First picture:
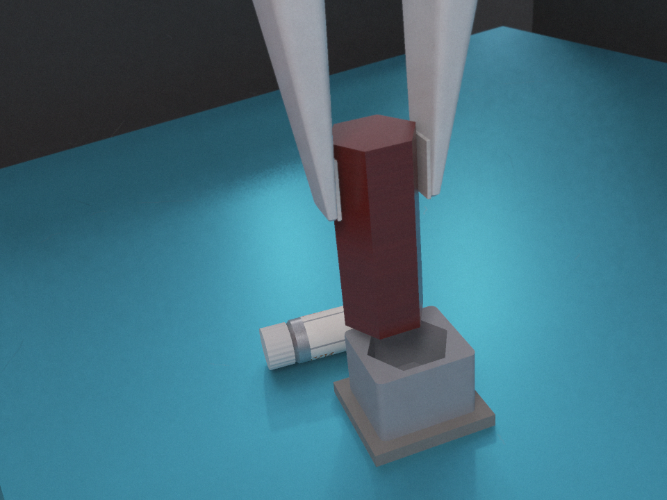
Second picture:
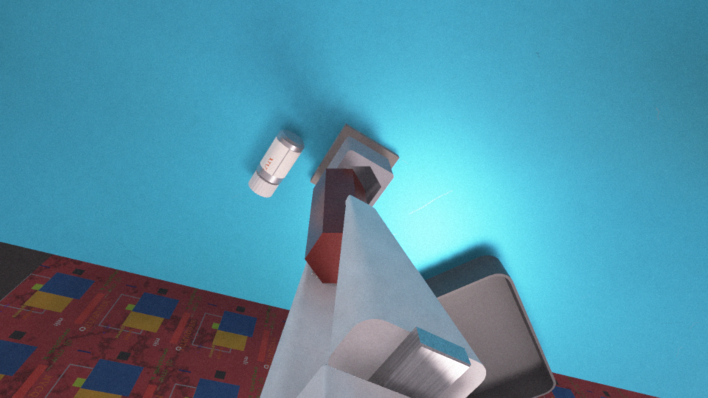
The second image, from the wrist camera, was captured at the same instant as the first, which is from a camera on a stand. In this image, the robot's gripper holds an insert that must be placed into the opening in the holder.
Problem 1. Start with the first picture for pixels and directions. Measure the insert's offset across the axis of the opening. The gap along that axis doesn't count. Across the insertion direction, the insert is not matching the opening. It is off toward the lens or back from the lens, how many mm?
Back from the lens, 9.0 mm.
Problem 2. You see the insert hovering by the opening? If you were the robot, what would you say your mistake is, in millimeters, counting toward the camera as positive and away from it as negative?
-9.0 mm
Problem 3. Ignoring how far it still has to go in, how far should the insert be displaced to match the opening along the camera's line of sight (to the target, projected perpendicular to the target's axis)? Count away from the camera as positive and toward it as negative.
-9.0 mm
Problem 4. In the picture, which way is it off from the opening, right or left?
left
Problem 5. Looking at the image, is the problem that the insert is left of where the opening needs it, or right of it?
It's left of it.
